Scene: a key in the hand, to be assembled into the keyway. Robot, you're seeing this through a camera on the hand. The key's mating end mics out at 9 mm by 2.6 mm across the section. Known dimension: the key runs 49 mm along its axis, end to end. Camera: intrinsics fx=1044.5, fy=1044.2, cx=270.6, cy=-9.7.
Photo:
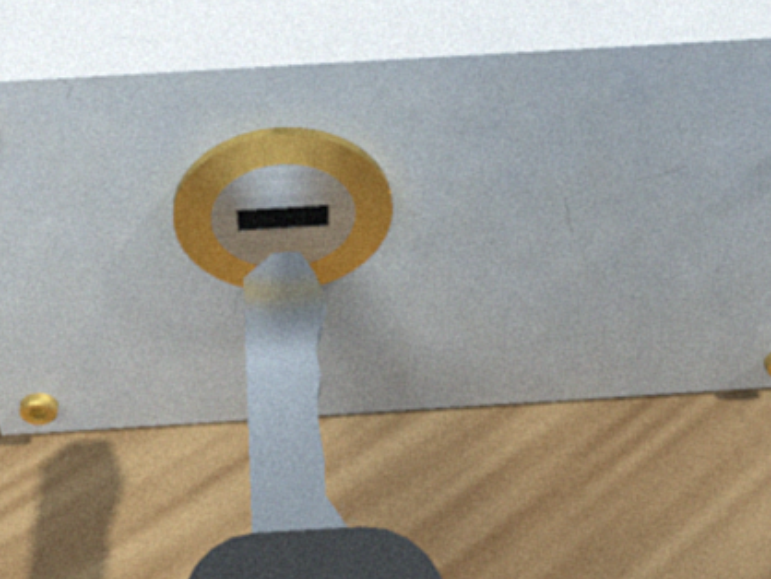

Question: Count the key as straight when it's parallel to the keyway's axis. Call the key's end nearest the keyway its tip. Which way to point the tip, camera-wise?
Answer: Away from the camera.

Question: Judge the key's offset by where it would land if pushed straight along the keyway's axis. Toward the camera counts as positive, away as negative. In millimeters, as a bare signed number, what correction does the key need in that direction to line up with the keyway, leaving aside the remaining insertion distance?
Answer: 3

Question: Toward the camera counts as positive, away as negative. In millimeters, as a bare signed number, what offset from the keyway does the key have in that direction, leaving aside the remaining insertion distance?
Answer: -3
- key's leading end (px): (286, 260)
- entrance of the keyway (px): (283, 217)
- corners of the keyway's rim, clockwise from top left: (236, 209), (329, 204), (329, 225), (237, 231)
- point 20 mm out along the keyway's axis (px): (295, 385)
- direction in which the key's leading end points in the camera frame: [-0.05, -0.59, 0.81]
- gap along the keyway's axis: 3 mm
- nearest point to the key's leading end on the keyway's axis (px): (284, 239)
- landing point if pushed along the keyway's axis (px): (285, 238)
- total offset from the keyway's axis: 3 mm
